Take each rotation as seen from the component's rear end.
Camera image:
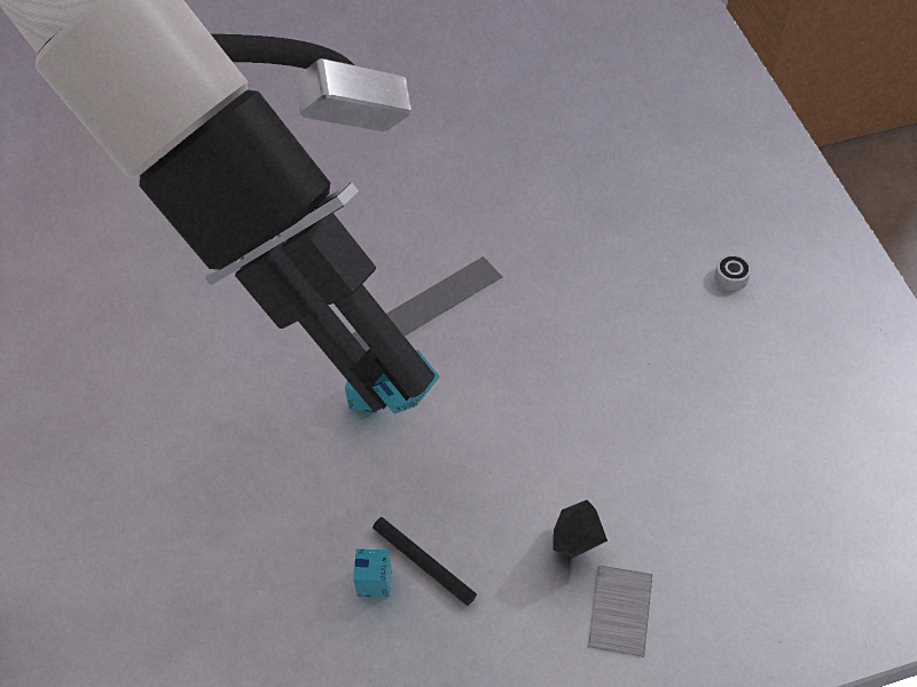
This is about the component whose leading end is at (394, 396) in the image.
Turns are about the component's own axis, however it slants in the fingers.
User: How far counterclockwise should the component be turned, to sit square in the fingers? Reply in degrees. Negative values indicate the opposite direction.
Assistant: 0
